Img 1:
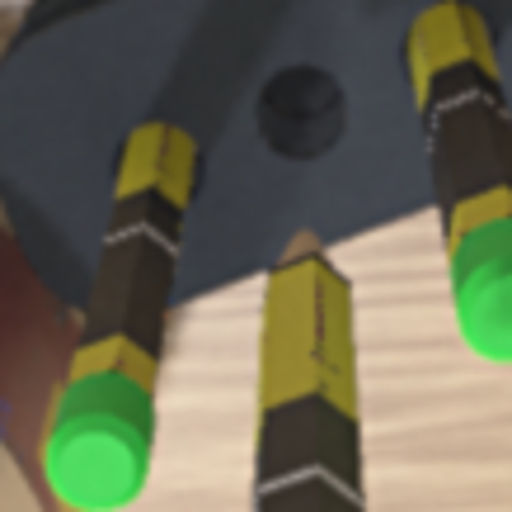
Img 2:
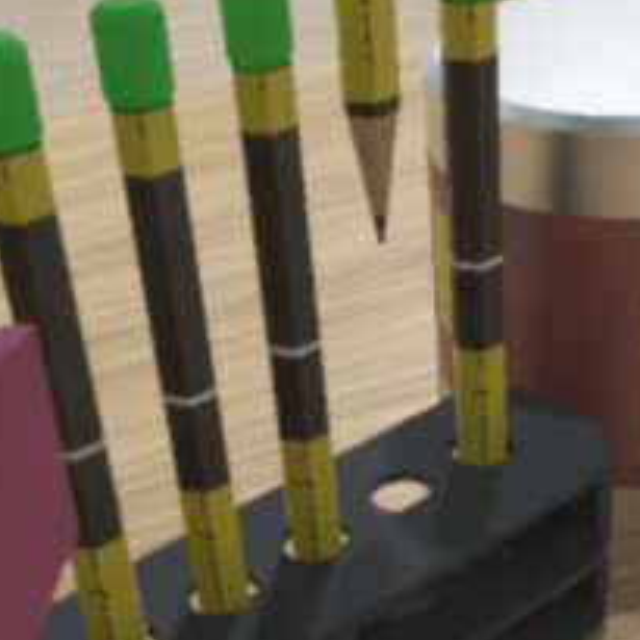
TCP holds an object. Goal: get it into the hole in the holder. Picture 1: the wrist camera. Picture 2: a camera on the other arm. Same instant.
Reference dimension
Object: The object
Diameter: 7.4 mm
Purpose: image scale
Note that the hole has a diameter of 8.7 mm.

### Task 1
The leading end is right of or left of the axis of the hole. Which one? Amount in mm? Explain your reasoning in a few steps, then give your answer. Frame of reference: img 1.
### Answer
Leading end at [305, 229], hole at [301, 112]
Gap along the axis ≈ 37.3 mm
Pushed straight in, it lands at [305, 112]
Its miss has a component of 4.1 px right
Scale that way ≈ 10.33 px/mm
Offset = 4.1 / 10.33 = 0.4 mm
Answer: Right, 0.4 mm
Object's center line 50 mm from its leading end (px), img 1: [306, 469]
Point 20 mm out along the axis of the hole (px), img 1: [300, 170]
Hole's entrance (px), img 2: [402, 490]
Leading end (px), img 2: [381, 244]
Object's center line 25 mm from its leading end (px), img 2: [367, 42]
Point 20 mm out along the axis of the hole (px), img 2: [393, 365]
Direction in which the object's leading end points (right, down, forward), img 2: [0.05, 0.82, 0.57]
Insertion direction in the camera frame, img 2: [0.05, 0.82, 0.57]
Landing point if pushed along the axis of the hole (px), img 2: [399, 490]
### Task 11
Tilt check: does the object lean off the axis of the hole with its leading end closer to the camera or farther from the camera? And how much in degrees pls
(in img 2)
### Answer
0°
